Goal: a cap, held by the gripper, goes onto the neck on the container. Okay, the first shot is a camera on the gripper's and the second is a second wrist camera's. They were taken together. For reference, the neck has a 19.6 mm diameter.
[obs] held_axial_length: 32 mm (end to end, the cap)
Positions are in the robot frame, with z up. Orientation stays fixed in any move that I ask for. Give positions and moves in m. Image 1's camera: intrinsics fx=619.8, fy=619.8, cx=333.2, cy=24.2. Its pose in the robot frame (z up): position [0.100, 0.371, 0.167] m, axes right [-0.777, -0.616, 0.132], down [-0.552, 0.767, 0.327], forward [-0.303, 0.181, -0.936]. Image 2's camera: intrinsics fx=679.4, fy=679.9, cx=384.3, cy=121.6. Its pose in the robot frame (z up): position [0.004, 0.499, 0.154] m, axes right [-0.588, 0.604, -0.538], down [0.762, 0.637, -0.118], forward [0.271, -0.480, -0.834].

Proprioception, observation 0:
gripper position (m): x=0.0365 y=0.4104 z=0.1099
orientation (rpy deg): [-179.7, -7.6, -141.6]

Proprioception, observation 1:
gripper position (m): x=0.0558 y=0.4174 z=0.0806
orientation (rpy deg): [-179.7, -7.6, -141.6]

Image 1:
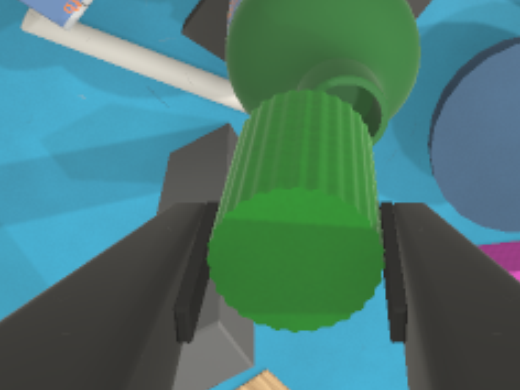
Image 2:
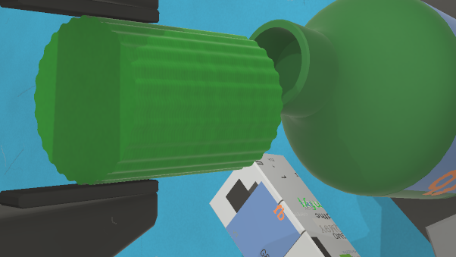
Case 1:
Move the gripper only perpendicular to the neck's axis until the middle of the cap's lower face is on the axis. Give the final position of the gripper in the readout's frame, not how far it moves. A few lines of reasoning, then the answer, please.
Now at x=0.0558 y=0.4174 z=0.0806
Move by x=-0.0071 y=-0.0062 z=0.0000
x: 0.0558 - 0.0071 = 0.0487
y: 0.4174 - 0.0062 = 0.4112
z: 0.0806 + 0.0000 = 0.0806
=> x=0.0487 y=0.4112 z=0.0806
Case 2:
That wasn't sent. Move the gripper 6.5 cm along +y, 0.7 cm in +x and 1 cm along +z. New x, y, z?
x=0.0628 y=0.4824 z=0.0906
